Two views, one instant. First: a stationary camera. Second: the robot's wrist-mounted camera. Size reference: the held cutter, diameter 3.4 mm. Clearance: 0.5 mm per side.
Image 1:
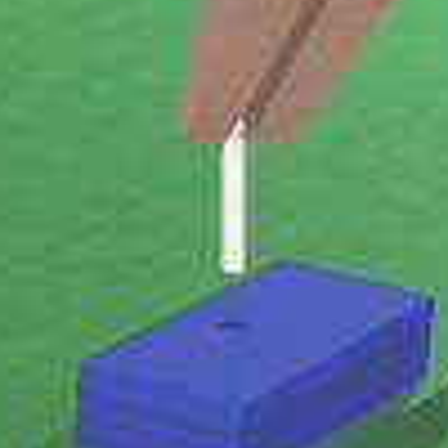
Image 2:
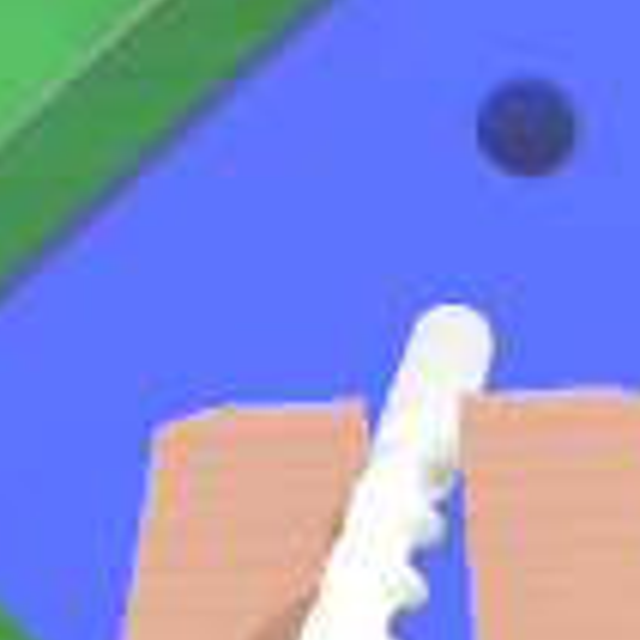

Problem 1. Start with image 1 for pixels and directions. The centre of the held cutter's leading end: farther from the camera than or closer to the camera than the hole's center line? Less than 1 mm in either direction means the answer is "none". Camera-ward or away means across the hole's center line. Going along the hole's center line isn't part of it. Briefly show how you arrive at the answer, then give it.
Leading end at (233, 270), hole at (233, 324)
Gap along the axis ≈ 11.6 mm
Pushed straight in, it lands at (227, 340)
Its miss has a component of 16.6 px closer to the camera
Scale that way ≈ 2.11 px/mm
Offset = 16.6 / 2.11 = 7.9 mm
Answer: Closer
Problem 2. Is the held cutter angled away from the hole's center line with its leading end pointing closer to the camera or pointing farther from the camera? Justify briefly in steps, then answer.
If it were straight, the held cutter would be seen about 72° from end-on
It's seen about 70° from end-on
Its tail end leans 72 - 70 = 2° closer to the camera, so its leading end points farther from the camera
Answer: Farther
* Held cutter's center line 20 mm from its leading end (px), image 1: (233, 147)
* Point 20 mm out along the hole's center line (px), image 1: (243, 204)
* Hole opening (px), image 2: (525, 132)
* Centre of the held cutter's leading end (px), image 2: (452, 342)
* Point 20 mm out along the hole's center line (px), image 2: (544, 204)
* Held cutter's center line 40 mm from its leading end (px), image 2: (375, 584)
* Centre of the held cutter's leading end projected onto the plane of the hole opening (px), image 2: (447, 292)
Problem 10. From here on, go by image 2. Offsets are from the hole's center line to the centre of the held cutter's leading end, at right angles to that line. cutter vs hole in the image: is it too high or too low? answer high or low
low
